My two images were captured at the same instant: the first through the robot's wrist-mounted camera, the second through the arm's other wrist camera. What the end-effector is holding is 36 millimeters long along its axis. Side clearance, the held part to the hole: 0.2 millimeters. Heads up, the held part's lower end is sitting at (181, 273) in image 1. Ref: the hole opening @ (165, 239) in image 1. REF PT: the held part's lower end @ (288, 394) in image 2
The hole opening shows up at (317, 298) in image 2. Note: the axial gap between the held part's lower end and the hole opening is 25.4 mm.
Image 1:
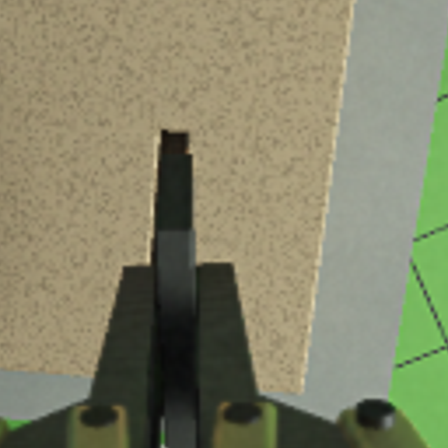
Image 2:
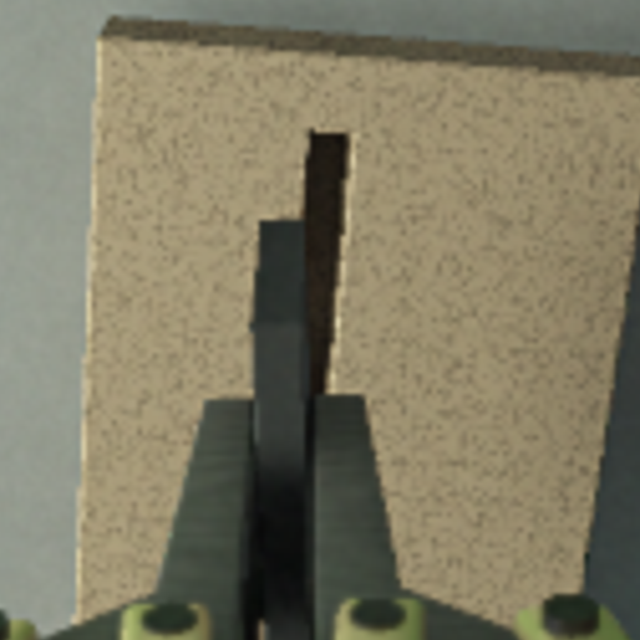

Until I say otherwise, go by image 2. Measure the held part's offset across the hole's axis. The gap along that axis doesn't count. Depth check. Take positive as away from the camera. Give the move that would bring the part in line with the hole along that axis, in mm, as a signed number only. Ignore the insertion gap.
-3.6

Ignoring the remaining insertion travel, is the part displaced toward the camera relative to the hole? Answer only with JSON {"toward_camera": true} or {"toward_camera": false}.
{"toward_camera": false}

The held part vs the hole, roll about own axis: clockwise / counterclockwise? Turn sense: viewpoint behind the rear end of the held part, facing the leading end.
counterclockwise

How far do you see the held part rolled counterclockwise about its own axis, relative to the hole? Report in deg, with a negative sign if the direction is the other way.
7

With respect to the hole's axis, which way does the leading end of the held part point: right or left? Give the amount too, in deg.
0°

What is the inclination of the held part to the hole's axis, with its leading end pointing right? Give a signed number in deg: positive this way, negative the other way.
0
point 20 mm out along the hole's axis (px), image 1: (161, 280)
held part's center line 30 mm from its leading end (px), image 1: (179, 349)
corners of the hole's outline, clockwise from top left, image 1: (159, 130), (188, 132), (170, 341), (143, 339)
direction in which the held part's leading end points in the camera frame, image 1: [0.04, -0.38, 0.92]
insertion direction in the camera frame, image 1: [0.05, -0.39, 0.92]
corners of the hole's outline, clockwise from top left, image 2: (310, 132), (353, 135), (324, 453), (284, 450)
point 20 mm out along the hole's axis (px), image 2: (319, 350)
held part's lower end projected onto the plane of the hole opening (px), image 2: (289, 324)
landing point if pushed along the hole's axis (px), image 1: (184, 222)
